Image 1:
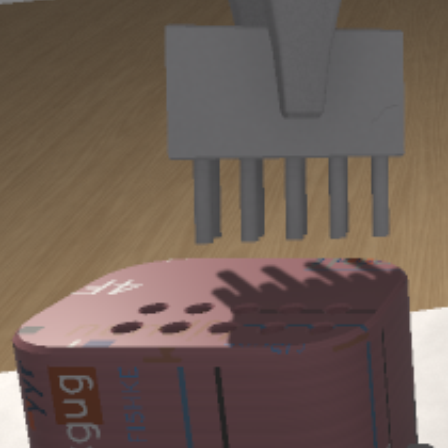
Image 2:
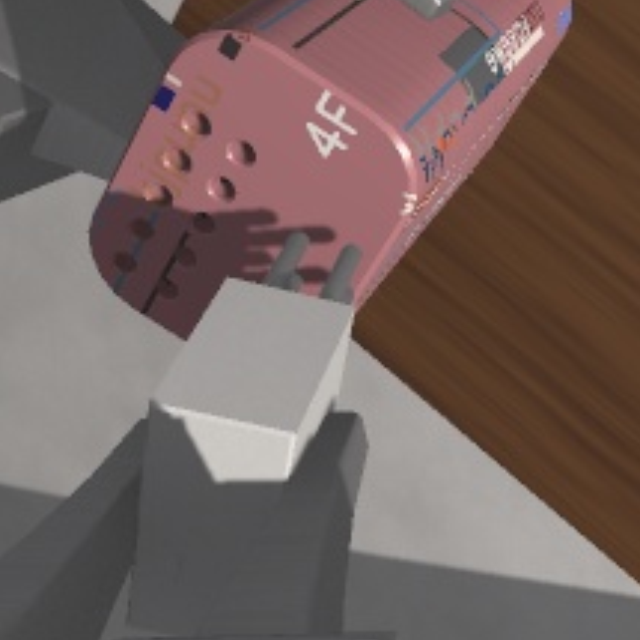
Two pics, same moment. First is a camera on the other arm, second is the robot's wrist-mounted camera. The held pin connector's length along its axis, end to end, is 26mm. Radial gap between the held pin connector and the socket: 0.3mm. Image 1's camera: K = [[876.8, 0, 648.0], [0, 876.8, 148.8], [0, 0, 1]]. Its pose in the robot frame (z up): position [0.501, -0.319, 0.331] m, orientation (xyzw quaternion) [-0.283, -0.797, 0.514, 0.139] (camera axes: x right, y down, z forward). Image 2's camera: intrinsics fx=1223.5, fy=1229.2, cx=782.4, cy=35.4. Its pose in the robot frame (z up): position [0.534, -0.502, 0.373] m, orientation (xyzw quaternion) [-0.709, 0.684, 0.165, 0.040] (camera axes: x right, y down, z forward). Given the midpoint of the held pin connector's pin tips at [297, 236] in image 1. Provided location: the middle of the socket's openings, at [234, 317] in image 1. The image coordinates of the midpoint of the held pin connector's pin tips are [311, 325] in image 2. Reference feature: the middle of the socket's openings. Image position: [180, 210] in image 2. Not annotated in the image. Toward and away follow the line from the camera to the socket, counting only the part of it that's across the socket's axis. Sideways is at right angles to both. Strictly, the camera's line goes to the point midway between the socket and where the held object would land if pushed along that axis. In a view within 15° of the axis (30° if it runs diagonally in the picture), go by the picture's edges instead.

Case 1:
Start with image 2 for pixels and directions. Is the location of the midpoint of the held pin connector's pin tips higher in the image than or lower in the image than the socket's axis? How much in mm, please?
17.3 mm lower
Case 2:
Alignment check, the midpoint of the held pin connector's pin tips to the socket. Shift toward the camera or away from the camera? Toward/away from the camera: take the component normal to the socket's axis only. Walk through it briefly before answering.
Image 2: leading end at [311, 325], socket at [180, 210]
Image 1: leading end at [297, 236], socket at [234, 317]
Let g be the gap along the axis, d the offset away from image 2's camera, and s the offset downward in image 2
s ≈ 17.3 mm
In image 2 it looks -1.2 mm out along the axis: 0.7 g + 0.71 d - 0.06 s = -1.2
In image 1 it looks 8.8 mm out along the axis: 0.93 g - 0.22 d + 0.28 s = 8.8
Solving: g = 3.4 mm, d = -3.6 mm
=> Away
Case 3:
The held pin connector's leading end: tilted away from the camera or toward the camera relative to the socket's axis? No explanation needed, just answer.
Away
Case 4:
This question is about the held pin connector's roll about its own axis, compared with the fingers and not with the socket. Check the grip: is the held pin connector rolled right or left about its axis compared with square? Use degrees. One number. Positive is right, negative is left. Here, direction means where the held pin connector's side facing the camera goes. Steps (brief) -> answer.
Across its leading end, its midline runs from [276, 317] to [346, 333]
Square in the fingers, that would run from [277, 326] to [346, 324]
So it's rolled about 19° right
=> +19
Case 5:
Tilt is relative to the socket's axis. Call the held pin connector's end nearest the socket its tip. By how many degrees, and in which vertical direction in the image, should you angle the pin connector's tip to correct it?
10° down
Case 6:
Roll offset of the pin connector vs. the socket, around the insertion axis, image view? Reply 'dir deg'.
ccw 16
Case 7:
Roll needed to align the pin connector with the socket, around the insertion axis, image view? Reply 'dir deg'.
cw 16
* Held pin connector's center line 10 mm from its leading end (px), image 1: [295, 157]
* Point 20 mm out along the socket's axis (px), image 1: [215, 135]
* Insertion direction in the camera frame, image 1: [0.00, 0.98, 0.21]
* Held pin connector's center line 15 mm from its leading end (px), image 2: [255, 437]
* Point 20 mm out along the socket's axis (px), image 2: [42, 325]
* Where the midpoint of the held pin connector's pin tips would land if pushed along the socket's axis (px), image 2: [328, 306]
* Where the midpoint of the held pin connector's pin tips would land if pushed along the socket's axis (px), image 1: [299, 262]
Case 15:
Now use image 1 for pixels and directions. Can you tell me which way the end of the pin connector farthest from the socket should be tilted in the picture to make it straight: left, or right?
Left
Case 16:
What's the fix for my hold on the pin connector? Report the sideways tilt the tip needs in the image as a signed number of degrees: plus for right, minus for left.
4°
